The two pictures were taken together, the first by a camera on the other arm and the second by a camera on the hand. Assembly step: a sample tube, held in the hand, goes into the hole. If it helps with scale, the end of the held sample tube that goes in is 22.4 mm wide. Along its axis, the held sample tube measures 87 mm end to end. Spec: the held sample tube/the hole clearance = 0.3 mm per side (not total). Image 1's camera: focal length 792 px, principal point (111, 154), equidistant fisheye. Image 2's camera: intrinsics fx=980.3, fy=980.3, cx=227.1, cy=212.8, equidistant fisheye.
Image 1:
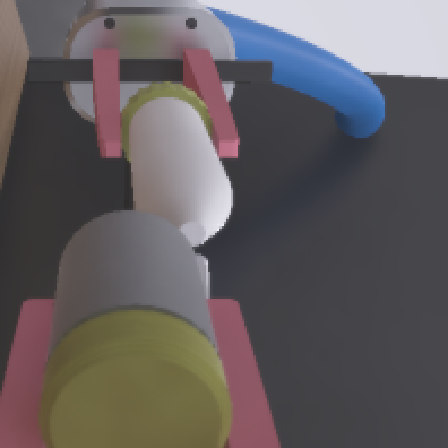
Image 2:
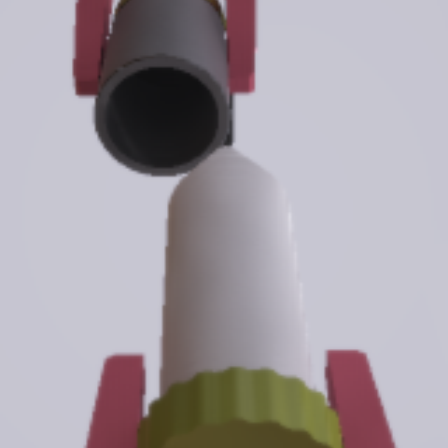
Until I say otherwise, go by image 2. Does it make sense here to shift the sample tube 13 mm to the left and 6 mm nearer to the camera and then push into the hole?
Yes. It's already straight, so go ahead.
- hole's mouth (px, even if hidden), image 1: (128, 274)
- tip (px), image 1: (192, 234)
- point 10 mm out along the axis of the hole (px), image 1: (127, 254)
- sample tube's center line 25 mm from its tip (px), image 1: (181, 193)
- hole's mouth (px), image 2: (161, 118)
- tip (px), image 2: (226, 158)
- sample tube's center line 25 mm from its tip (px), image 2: (229, 227)
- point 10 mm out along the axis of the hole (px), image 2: (160, 142)
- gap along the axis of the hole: 5 mm
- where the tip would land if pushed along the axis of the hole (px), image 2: (225, 146)
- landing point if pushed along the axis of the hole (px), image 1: (194, 243)

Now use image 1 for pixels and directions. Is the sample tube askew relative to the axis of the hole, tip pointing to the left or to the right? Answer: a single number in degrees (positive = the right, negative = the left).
0
